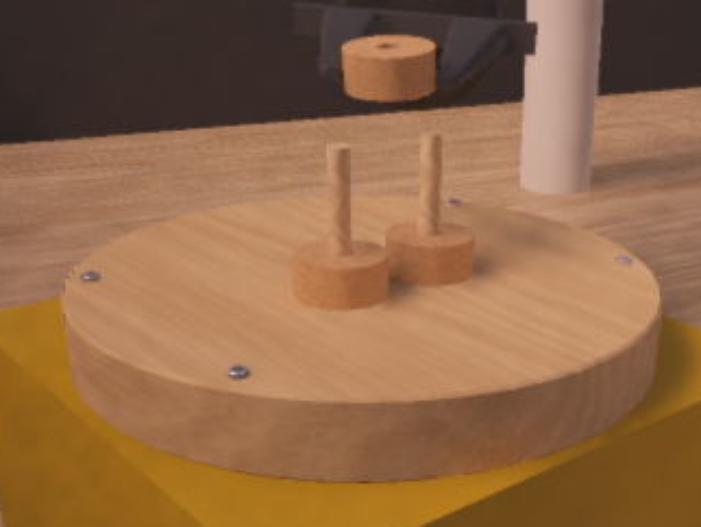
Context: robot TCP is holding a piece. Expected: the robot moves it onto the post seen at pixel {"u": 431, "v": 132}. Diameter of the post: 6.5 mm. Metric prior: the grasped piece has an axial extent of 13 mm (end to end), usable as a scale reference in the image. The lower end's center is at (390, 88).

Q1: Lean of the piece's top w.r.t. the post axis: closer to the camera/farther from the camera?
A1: closer

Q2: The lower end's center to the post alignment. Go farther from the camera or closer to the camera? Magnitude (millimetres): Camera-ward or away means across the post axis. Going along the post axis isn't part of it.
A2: Hard to tell from this view: somewhere between 18 mm closer and 4 mm closer. A closer look or another angle would help.

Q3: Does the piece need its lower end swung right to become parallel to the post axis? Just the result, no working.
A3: no

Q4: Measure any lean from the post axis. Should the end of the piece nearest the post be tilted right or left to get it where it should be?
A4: left

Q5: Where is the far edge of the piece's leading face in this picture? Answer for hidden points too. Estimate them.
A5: (391, 76)

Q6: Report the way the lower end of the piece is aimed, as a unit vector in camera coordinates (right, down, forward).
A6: [0.01, 0.86, 0.51]

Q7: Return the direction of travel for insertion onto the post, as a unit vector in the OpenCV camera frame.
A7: [-0.03, 0.91, 0.41]

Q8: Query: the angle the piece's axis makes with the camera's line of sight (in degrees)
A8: 74

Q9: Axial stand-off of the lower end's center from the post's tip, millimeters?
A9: 11 mm

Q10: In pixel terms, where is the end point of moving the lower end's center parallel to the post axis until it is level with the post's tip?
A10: (390, 123)

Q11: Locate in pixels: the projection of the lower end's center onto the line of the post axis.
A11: (432, 96)
